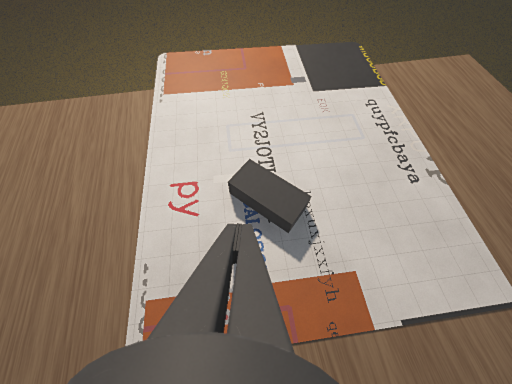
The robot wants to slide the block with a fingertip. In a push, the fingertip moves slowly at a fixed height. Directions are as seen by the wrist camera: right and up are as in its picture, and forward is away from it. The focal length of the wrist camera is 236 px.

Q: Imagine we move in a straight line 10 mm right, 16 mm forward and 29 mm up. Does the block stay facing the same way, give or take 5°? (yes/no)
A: no

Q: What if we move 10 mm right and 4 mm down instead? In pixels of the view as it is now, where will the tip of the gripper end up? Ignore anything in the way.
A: [252, 234]

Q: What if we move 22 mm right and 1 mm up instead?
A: [269, 228]
